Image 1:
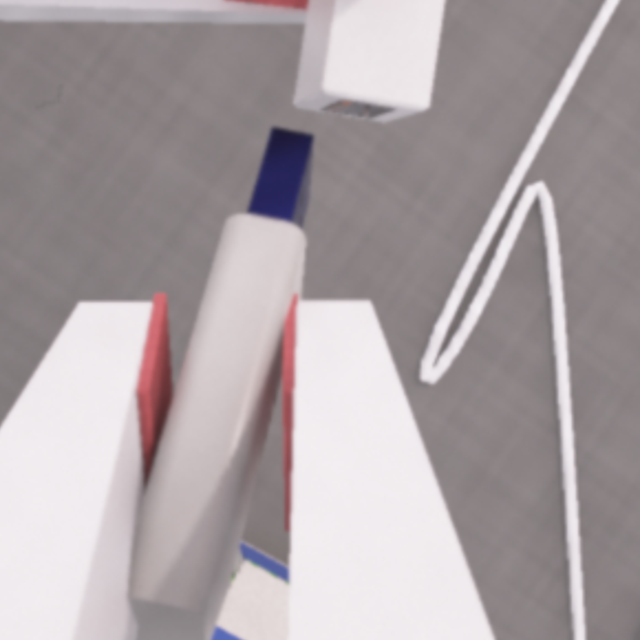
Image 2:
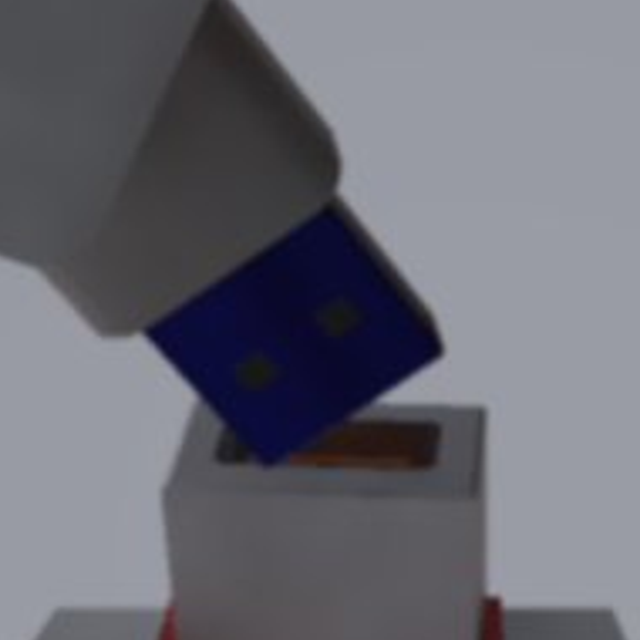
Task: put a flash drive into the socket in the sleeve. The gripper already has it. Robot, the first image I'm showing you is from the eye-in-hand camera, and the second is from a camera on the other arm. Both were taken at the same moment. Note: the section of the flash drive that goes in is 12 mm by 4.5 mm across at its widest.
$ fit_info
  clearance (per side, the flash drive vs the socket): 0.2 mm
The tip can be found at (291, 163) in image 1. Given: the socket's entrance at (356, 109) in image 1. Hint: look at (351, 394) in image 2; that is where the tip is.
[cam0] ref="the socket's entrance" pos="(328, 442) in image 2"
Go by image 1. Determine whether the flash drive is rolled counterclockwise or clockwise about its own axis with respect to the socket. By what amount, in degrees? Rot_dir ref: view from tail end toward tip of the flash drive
Counterclockwise, 13°

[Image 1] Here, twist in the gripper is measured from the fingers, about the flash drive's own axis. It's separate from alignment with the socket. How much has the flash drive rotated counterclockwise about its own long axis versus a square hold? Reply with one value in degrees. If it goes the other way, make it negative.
-3

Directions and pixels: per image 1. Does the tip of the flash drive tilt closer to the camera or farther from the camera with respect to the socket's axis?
Farther

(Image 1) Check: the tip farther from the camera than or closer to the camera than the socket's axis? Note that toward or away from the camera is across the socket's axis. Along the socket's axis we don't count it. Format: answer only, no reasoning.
Farther

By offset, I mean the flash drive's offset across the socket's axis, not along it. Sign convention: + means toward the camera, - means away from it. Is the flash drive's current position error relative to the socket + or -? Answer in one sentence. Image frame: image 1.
The error is -.

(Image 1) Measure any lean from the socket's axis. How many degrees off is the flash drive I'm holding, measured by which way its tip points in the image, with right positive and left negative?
5°

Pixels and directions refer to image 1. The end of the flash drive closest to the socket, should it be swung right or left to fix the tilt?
It should be swung left.
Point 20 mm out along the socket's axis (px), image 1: (328, 299)
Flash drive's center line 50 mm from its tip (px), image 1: (165, 627)
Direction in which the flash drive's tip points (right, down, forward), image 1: [0.20, -0.82, 0.53]
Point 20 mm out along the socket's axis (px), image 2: (312, 121)
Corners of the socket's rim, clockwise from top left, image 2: (231, 419), (436, 425), (430, 467), (217, 461)
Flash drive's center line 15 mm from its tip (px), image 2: (185, 197)
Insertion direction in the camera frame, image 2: [0.00, 0.83, 0.56]
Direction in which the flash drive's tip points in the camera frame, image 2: [0.53, 0.62, 0.58]
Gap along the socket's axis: 6.5 mm
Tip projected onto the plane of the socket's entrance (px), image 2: (355, 494)
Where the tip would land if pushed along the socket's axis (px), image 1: (300, 101)

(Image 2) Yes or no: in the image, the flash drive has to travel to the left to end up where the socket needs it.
Yes

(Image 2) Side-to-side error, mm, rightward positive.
1.4 mm
